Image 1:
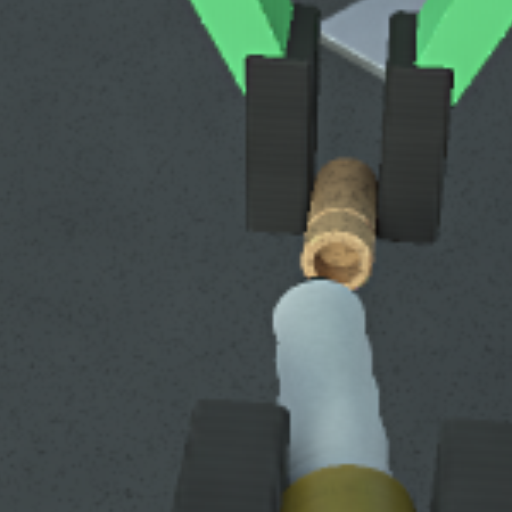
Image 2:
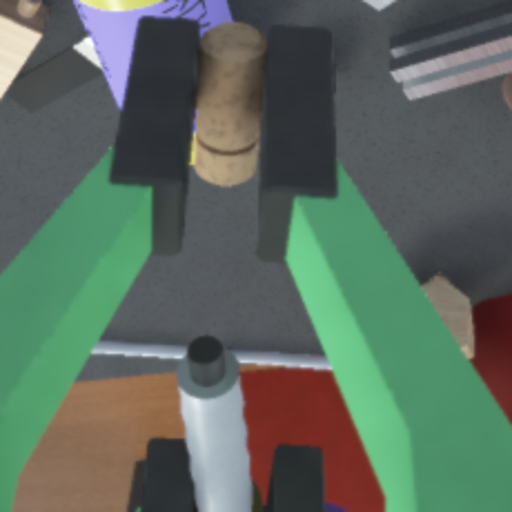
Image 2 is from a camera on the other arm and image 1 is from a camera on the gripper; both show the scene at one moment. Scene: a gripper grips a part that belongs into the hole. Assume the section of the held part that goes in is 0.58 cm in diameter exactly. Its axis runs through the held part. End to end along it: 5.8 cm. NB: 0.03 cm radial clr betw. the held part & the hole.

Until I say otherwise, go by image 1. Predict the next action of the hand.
Swing the part's rear end 8° left, pivoting on its tip. Move the part 2 mm right and 11 mm away from the camera. Then push it straight in.
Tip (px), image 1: (316, 296)
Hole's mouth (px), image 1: (337, 263)
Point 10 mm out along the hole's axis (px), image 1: (332, 302)
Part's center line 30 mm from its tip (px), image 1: (335, 454)
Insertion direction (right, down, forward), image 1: [0.05, -0.49, 0.87]
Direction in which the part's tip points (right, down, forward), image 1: [-0.08, -0.49, 0.87]
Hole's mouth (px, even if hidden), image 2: (225, 165)
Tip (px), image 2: (205, 349)
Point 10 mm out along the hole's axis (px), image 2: (221, 214)
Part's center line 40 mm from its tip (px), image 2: (225, 503)
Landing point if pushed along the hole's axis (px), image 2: (213, 218)
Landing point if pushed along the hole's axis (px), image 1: (332, 187)
